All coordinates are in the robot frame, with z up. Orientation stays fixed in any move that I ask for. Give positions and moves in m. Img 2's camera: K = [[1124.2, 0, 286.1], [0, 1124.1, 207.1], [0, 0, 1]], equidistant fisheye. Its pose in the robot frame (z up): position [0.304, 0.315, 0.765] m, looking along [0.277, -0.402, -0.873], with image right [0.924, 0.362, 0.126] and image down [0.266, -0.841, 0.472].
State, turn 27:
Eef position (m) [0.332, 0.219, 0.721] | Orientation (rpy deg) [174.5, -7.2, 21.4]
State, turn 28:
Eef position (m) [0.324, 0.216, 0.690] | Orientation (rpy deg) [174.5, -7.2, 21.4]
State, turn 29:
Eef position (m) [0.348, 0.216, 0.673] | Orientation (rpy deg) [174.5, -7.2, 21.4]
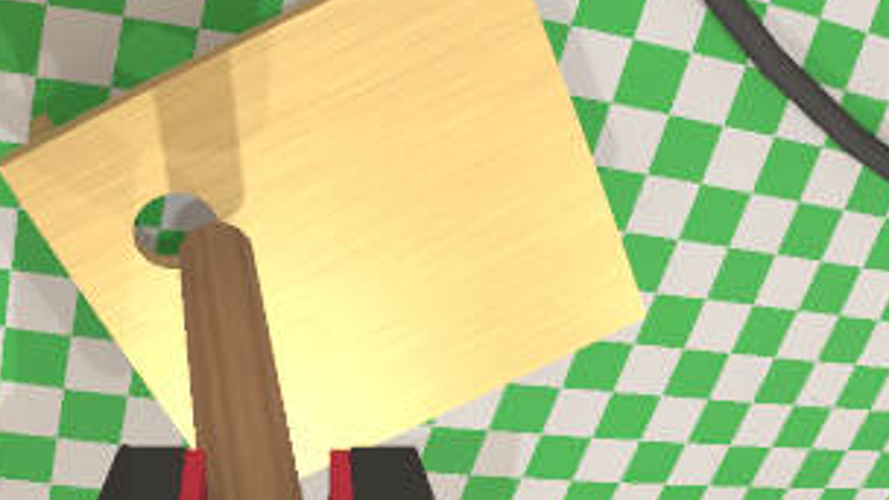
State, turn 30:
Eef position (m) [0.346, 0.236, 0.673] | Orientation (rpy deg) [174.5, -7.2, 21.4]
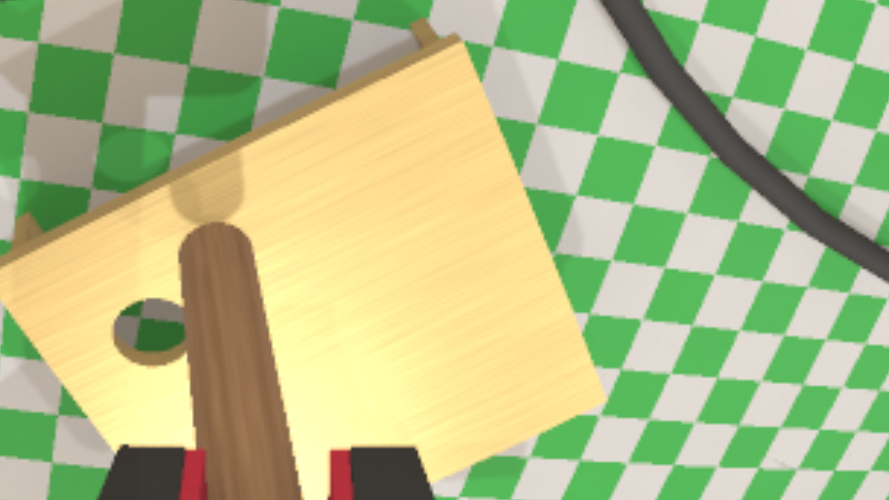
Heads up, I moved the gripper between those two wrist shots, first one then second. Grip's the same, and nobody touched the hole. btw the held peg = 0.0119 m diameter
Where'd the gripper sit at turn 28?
[0.324, 0.216, 0.690]

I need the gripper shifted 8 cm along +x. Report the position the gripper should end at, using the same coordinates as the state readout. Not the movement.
[0.426, 0.236, 0.673]
